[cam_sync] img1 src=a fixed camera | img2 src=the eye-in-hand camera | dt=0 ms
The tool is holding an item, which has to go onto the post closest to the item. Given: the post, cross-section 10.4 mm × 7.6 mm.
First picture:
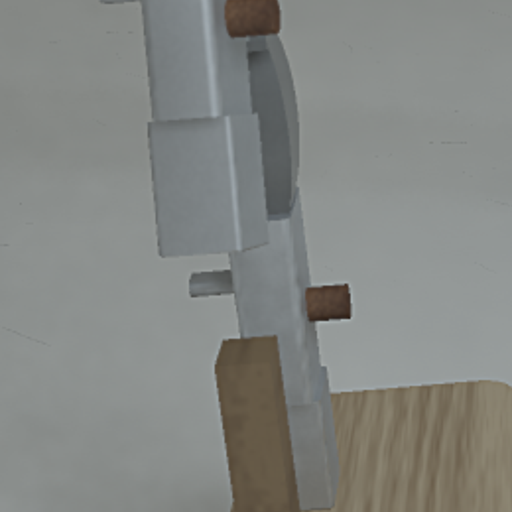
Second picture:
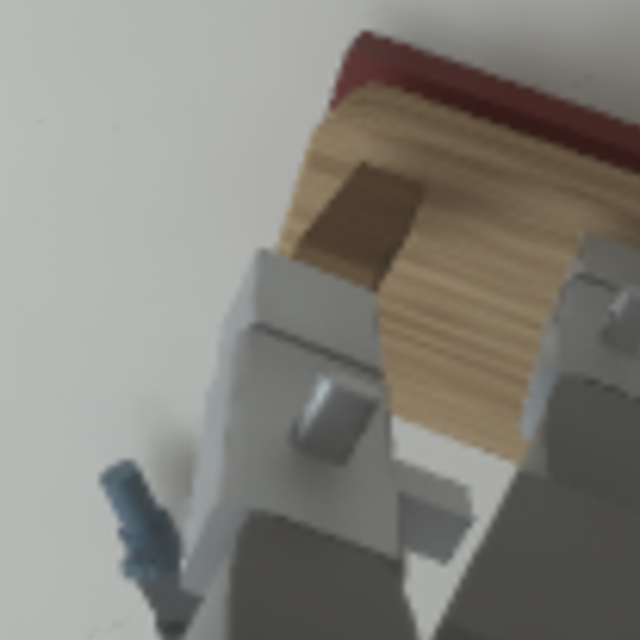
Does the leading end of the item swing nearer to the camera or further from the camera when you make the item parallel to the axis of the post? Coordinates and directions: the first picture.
further

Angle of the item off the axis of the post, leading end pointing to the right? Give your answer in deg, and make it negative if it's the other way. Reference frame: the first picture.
-3

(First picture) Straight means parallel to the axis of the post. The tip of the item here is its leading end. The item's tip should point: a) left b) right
b

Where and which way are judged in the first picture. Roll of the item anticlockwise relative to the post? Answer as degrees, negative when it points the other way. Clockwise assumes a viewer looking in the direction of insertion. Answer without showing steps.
-8
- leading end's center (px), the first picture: (215, 250)
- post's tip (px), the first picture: (246, 350)
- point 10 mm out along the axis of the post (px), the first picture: (236, 281)
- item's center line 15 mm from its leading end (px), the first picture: (205, 139)
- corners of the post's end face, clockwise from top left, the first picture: (222, 339), (276, 335), (269, 362), (214, 367)
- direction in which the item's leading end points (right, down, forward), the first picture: [0.08, 0.99, 0.08]
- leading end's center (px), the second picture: (297, 311)
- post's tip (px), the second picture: (326, 284)
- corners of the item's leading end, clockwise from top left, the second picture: (258, 244), (378, 292), (335, 376), (218, 330)
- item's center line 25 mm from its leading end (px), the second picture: (296, 430)
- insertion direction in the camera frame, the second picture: [0.26, -0.34, 0.91]
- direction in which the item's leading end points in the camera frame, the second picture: [0.01, -0.43, 0.90]
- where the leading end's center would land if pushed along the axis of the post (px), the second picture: (328, 267)
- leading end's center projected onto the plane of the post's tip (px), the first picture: (229, 353)

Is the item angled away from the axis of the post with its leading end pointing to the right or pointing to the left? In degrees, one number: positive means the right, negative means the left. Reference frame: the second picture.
-14

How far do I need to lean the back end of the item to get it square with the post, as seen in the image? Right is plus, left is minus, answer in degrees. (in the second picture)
-14°
